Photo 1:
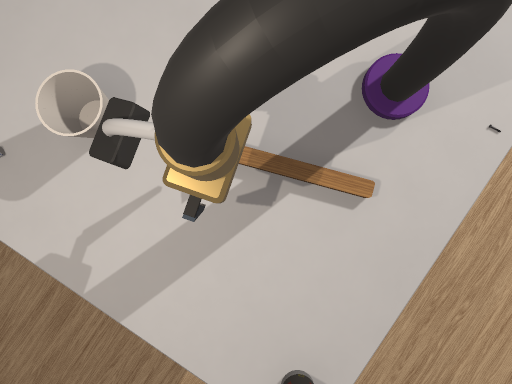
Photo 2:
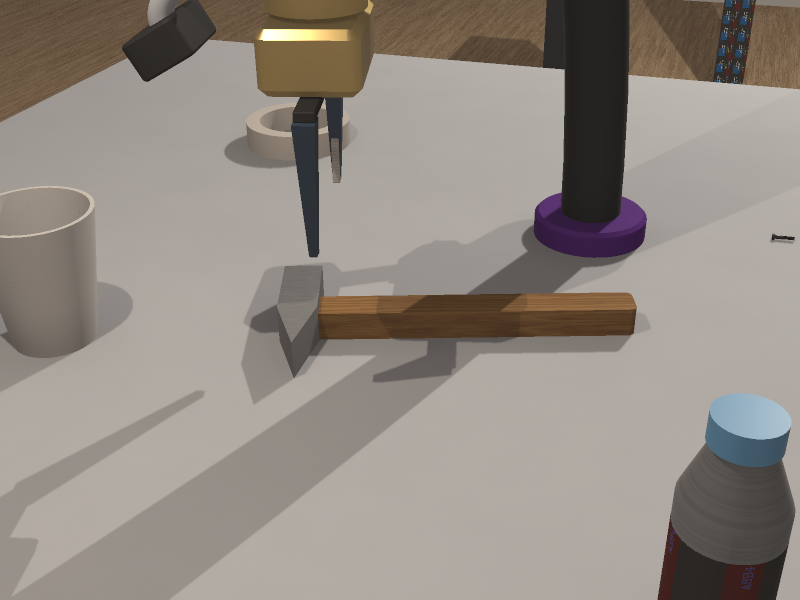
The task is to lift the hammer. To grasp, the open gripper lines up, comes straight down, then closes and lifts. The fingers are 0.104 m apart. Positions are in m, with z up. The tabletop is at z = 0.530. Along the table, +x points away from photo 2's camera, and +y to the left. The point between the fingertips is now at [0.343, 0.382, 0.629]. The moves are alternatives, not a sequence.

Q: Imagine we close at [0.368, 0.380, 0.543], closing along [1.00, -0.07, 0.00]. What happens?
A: It's held firmly, and lifts cleanly.

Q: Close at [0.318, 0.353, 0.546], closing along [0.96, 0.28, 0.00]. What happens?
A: A finger hits the hammer on the way in.

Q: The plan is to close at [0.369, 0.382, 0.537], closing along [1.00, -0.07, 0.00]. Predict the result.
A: It's held firmly, and lifts cleanly.

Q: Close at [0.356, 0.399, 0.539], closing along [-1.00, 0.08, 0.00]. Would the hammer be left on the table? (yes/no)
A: yes

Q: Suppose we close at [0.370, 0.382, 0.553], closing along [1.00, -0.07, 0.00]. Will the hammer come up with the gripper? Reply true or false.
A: false

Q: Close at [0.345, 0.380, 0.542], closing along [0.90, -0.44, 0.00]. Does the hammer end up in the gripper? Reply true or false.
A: true

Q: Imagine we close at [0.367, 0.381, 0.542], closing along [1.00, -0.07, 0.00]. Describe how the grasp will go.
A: It's held firmly, and lifts cleanly.

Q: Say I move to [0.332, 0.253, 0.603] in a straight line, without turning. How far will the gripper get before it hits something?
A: All the way
